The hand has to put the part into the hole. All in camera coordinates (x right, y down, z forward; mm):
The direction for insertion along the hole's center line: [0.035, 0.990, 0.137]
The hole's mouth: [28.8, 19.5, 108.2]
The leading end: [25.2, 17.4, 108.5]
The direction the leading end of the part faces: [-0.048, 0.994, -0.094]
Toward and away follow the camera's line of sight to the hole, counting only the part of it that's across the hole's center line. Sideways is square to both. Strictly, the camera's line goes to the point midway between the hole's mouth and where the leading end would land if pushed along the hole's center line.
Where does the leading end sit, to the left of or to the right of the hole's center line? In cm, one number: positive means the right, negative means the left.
-0.3

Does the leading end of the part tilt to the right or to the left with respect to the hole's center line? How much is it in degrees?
Left, 1°

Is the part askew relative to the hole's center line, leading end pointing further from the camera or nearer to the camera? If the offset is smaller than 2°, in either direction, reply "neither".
Nearer
